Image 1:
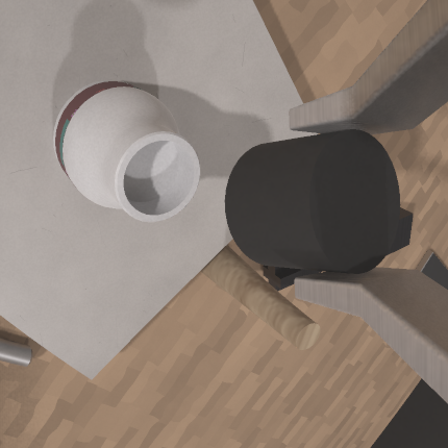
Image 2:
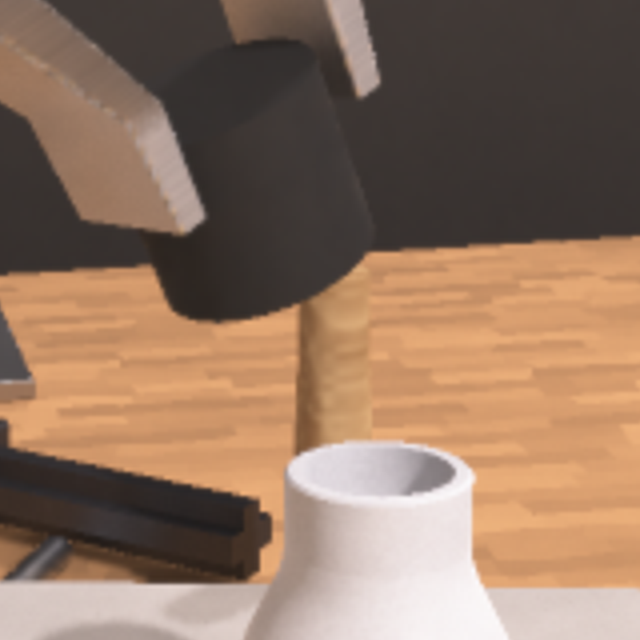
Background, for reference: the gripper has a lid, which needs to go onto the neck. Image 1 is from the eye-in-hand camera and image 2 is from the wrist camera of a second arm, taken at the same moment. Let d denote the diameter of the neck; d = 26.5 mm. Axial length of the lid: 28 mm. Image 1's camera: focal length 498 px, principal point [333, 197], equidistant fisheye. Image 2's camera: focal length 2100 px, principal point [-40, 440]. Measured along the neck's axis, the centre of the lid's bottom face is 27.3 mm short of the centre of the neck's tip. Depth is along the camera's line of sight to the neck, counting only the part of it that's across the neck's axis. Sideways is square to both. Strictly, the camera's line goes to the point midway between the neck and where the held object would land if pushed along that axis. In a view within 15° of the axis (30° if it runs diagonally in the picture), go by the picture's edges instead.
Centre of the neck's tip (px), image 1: [159, 178]
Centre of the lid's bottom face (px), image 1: [273, 204]
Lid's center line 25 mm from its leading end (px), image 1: [349, 201]
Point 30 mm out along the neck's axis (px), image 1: [211, 219]
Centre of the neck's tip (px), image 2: [378, 470]
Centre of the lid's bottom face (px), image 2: [269, 263]
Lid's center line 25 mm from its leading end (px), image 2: [213, 112]
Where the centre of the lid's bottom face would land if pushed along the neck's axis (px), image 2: [269, 442]
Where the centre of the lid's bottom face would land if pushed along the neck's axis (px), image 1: [220, 172]

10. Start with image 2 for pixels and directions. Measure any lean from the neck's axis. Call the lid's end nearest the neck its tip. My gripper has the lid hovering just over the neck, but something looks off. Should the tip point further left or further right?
Further left.

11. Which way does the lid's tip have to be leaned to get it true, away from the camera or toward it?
Toward

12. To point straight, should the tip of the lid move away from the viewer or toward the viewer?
toward

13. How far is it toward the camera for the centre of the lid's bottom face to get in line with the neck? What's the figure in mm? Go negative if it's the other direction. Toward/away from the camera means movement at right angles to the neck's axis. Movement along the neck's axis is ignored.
12.0

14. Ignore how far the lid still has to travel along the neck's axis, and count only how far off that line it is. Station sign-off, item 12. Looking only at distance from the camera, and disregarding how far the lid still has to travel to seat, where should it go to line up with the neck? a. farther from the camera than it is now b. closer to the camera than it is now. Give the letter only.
b
